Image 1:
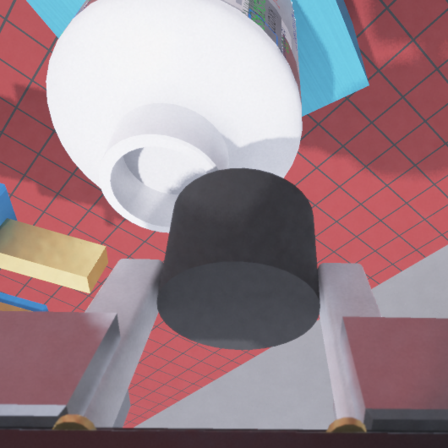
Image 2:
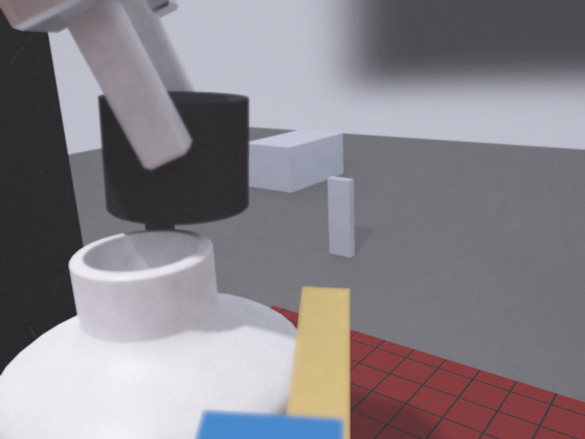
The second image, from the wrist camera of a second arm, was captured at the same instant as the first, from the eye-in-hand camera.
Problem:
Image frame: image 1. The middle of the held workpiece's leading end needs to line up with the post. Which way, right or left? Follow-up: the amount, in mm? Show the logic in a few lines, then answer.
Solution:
Leading end at (243, 221), post at (162, 190)
Gap along the axis ≈ 4.9 mm
Pushed straight on, it lands at (244, 210)
Its miss has a component of 83.9 px right
Scale that way ≈ 3.59 px/mm
Offset = 83.9 / 3.59 = 23.4 mm
Answer: 23.4 mm left
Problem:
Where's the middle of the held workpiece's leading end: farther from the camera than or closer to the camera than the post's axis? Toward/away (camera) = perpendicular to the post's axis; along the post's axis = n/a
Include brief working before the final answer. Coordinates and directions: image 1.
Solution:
Image 1: leading end at (243, 221), post at (162, 190)
Image 2: leading end at (179, 204), post at (142, 250)
Let g be the gap along the axis, d the offset away from image 1's camera, and s the offset to the right in image 1
s ≈ 23.4 mm
In image 1 it looks 2.5 mm out along the axis: 0.65 g + 0.75 d - 0.1 s = 2.5
In image 2 it looks 11.2 mm out along the axis: 0.95 g - 0.13 d + 0.3 s = 11.2
Solving: g = 4.7 mm, d = 2.4 mm
Answer: farther
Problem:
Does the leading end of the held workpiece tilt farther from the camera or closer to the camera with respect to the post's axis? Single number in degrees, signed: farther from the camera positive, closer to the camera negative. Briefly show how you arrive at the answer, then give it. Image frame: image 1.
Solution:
If it were straight, the held workpiece would be seen about 43° from end-on
It's seen about 47° from end-on
Its back end leans 47 - 43 = 4° farther from the camera, so its leading end points closer to the camera
Answer: -4
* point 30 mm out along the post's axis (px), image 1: (142, 271)
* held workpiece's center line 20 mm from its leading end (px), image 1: (241, 278)
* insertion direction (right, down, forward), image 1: [-0.01, -0.75, 0.66]
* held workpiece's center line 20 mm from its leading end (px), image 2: (176, 134)
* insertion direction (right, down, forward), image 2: [0.04, 0.95, 0.30]
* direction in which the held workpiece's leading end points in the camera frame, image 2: [-0.02, 0.96, 0.29]
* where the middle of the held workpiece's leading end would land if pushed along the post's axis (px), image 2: (181, 221)
